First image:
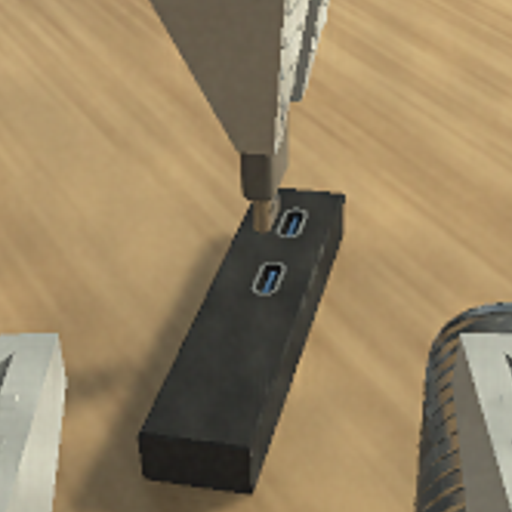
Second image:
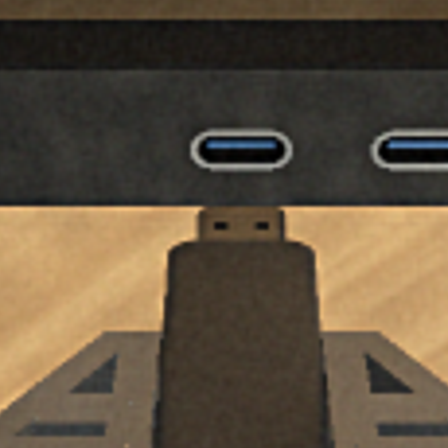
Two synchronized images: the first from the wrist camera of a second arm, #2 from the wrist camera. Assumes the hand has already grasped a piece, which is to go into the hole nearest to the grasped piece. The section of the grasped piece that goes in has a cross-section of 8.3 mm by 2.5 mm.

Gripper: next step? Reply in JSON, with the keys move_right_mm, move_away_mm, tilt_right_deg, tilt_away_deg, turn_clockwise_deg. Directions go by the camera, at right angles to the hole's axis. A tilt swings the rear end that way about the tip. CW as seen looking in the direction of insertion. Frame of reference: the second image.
{"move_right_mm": 0.0, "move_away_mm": 0.0, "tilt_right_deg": 0, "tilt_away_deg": 0, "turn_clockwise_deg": 0}
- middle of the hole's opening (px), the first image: (269, 278)
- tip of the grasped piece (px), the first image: (267, 220)
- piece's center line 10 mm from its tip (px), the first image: (265, 164)
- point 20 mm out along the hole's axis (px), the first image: (265, 171)
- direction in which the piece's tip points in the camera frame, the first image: [0.04, 0.76, 0.65]
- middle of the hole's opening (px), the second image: (241, 149)
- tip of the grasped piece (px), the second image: (241, 215)
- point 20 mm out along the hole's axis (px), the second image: (241, 275)
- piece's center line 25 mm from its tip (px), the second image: (241, 405)
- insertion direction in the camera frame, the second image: [0.00, -0.71, 0.70]
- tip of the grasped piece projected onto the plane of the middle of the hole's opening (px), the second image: (241, 149)
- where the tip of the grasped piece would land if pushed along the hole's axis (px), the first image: (269, 278)

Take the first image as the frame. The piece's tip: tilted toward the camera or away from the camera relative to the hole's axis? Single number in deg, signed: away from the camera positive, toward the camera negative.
0
